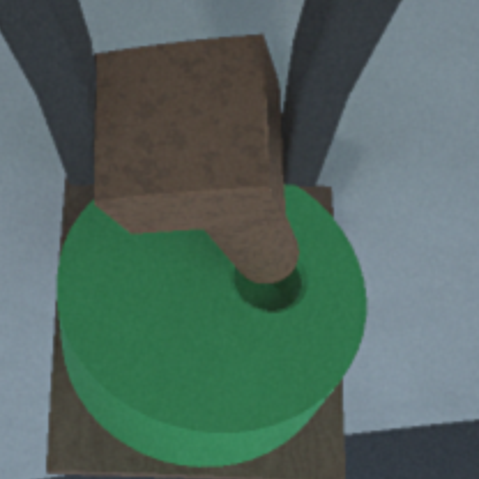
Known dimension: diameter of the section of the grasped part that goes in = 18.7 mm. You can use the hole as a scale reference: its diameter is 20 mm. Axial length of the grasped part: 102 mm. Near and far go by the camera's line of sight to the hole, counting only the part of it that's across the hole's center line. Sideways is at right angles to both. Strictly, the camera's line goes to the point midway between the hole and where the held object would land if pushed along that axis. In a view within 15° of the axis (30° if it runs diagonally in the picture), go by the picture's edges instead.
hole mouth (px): (268, 277)
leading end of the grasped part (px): (265, 251)
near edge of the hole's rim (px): (257, 305)
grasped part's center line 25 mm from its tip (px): (251, 229)
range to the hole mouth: 24.4 cm
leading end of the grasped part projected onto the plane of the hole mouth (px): (260, 265)

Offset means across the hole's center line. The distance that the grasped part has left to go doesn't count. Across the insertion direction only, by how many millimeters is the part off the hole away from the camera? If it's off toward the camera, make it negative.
+2.9 mm

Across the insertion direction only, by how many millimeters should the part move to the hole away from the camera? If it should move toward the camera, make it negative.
-2.9 mm

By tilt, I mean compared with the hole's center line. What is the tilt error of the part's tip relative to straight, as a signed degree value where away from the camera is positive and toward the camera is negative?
+21°

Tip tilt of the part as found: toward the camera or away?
As found, the tip is tilted 21° away from the camera.

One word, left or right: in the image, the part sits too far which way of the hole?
left

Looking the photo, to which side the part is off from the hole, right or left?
Left

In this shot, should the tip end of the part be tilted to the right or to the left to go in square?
It should be tilted to the left.

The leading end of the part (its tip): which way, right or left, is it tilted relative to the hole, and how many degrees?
Right, 12°
